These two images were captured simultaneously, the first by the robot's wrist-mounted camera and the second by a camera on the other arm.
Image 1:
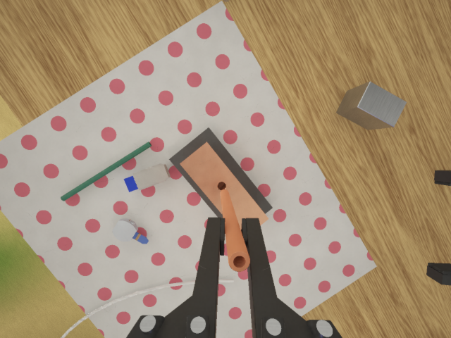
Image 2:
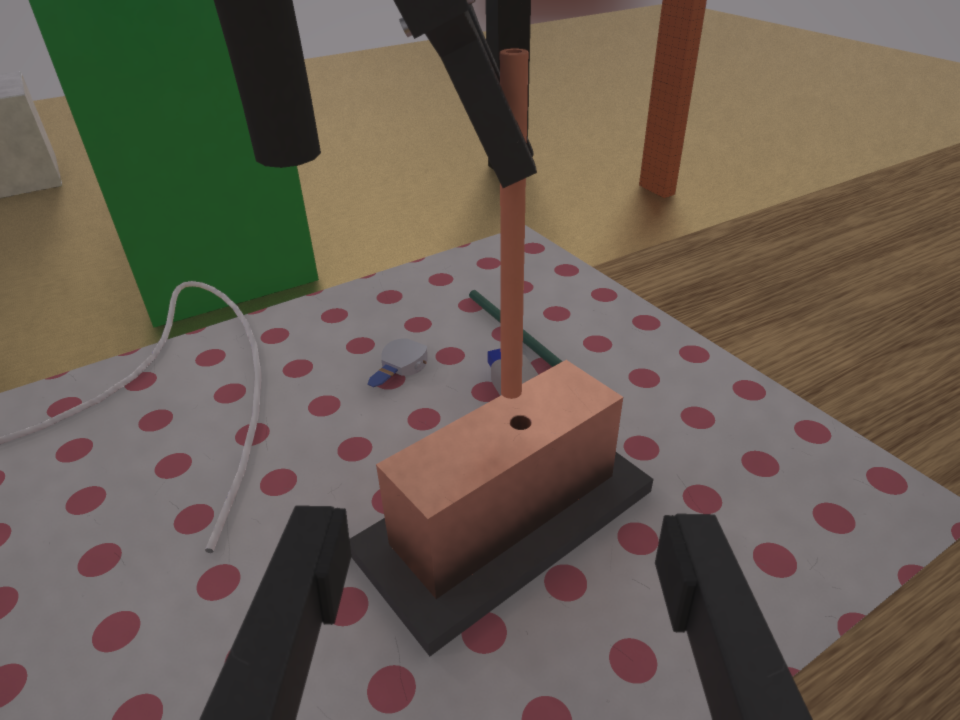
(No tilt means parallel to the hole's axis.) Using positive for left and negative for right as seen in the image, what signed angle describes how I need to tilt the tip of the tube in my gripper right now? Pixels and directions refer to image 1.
2°
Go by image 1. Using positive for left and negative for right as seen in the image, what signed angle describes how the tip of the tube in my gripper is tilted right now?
-2°
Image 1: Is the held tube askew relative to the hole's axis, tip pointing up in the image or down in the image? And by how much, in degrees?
0 deg
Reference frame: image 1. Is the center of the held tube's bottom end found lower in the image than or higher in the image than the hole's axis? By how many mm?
3.9 mm lower
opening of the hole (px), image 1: [221, 186]
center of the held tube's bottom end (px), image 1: [224, 193]
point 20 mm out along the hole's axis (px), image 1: [223, 190]
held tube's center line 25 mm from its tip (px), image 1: [225, 200]
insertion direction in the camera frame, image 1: [-0.08, -0.09, 0.99]
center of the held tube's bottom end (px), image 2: [511, 392]
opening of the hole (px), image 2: [520, 422]
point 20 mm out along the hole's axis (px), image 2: [521, 383]
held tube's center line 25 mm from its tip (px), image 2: [511, 338]
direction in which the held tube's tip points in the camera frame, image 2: [0.02, 0.81, 0.58]
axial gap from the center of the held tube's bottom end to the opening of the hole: 17.2 mm
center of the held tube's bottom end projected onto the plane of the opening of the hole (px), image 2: [511, 424]
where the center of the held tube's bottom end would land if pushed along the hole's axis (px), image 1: [223, 190]
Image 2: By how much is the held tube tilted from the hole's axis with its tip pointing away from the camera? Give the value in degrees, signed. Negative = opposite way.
-2
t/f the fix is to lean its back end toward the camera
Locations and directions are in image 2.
true
